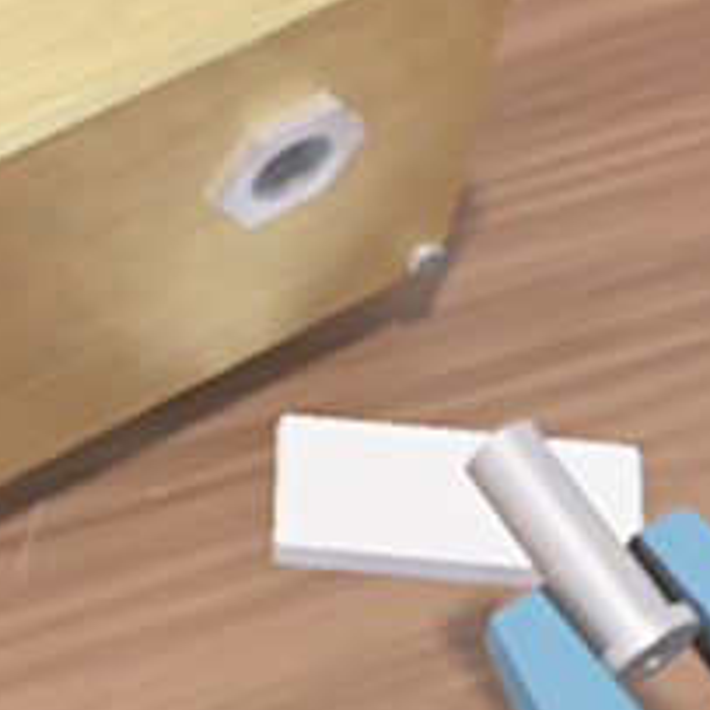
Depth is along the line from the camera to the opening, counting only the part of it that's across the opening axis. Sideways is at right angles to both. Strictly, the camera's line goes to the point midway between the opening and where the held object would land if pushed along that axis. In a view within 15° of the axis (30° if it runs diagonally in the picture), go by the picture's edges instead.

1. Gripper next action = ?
It's lined up and straight, so slide it straight in.
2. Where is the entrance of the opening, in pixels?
[291, 169]
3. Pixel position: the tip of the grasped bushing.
[498, 447]
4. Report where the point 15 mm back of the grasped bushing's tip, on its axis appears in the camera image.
[583, 562]
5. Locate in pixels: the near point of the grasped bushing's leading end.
[490, 436]
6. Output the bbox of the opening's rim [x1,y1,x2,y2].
[249, 135, 333, 202]
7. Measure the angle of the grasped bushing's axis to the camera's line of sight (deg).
72.2
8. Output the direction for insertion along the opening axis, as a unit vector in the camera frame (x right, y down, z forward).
[-0.50, -0.68, 0.53]
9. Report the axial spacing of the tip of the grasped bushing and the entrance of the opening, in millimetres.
39.8
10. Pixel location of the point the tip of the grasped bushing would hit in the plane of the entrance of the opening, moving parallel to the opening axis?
[295, 169]
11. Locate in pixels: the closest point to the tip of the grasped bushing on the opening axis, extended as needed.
[495, 447]
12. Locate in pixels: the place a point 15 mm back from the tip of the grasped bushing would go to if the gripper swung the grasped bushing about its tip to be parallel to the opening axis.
[582, 562]
